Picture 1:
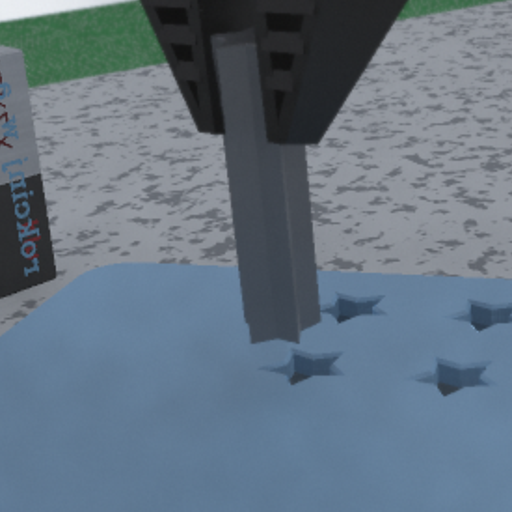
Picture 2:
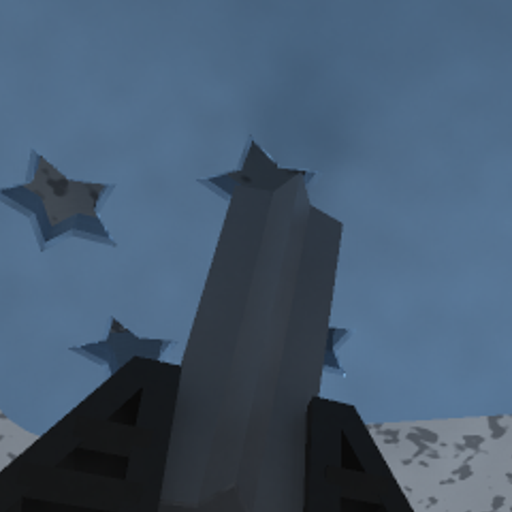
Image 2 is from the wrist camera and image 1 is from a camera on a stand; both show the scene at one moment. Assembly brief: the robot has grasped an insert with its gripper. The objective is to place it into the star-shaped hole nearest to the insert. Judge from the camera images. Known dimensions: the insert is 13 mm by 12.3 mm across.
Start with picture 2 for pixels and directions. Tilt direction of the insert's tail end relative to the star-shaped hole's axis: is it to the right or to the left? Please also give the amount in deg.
2° left
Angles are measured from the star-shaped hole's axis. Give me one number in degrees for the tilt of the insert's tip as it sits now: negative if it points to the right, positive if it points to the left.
-2°
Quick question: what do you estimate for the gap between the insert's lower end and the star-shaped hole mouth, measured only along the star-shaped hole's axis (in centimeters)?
0.69
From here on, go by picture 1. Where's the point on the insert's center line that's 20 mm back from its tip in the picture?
[269, 217]
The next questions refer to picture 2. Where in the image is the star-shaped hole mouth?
[265, 193]
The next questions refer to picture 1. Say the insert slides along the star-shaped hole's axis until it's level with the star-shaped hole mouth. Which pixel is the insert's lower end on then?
[284, 367]
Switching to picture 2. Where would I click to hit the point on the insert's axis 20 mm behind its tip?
[262, 320]
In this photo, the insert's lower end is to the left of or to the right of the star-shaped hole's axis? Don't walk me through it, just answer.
right
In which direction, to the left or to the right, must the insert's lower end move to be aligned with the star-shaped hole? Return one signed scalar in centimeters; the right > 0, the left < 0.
-0.28
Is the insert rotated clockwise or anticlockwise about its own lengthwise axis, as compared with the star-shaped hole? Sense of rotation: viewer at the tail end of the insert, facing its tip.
clockwise
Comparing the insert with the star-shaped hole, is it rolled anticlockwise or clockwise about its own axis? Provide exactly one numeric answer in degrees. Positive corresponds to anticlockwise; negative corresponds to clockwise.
-27
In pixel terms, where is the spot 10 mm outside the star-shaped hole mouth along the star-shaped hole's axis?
[256, 243]
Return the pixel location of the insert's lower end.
[285, 217]
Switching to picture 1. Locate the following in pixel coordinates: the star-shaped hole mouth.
[305, 365]
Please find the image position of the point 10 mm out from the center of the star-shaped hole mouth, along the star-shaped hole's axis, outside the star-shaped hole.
[300, 310]
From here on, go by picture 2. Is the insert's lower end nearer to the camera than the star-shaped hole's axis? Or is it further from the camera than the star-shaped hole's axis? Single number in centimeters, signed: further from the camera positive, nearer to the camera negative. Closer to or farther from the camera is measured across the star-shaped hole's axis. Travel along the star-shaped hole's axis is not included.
-0.22
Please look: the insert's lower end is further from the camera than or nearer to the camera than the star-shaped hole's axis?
nearer
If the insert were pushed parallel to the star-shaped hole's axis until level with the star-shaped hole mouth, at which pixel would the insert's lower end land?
[290, 184]
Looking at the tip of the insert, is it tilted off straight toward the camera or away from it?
Away
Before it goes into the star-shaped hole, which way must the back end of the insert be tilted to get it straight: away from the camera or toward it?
The back end must be tilted 4° away from the camera.
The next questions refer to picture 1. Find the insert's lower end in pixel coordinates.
[280, 329]
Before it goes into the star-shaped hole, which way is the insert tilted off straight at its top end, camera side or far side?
Camera side
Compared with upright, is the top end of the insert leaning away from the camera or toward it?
toward
